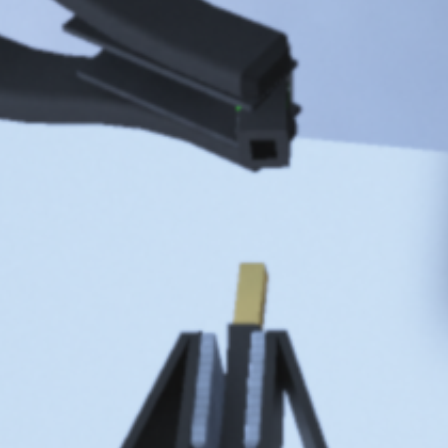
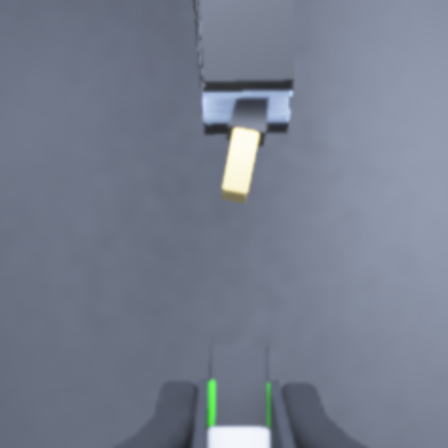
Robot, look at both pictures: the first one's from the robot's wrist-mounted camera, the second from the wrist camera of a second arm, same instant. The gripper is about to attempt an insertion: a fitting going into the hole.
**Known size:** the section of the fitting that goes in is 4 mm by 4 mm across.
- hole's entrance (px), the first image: [263, 149]
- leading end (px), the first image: [254, 268]
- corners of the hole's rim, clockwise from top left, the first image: [249, 140], [275, 139], [277, 159], [252, 159]
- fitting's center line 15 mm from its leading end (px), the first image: [245, 354]
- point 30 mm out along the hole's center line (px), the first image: [255, 283]
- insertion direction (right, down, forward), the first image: [-0.01, -0.84, 0.54]
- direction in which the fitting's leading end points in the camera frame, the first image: [0.05, -0.92, 0.39]
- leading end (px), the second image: [234, 196]
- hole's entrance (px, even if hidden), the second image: [238, 355]
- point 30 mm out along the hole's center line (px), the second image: [239, 184]
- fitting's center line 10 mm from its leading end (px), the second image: [244, 143]
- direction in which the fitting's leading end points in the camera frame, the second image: [-0.18, 0.92, -0.35]
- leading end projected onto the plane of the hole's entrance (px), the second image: [232, 355]
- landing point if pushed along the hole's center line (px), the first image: [262, 145]
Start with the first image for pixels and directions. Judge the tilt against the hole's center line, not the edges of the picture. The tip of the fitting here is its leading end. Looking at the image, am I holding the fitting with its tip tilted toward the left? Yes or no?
No
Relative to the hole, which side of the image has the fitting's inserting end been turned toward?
Right
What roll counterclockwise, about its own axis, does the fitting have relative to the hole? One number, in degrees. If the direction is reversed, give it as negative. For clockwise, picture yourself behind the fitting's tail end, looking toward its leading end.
+3.1
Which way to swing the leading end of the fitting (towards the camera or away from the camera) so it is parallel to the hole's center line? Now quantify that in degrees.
away, 9.9°
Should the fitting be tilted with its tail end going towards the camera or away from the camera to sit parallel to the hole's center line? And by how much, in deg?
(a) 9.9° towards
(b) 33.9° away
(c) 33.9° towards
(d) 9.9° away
a
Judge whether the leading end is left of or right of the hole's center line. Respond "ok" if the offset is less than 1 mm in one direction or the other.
ok
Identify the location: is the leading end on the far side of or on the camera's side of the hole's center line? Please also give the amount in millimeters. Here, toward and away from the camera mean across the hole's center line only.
camera's side, 0.9 mm
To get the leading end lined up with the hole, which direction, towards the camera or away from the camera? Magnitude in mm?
away, 0.9 mm
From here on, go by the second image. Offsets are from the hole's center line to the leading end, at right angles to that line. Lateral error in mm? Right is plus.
-0.9 mm
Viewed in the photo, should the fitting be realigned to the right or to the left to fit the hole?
Right
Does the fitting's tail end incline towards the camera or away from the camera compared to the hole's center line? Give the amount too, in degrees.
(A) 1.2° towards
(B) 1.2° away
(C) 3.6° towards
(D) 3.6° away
C
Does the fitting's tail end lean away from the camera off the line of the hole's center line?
no
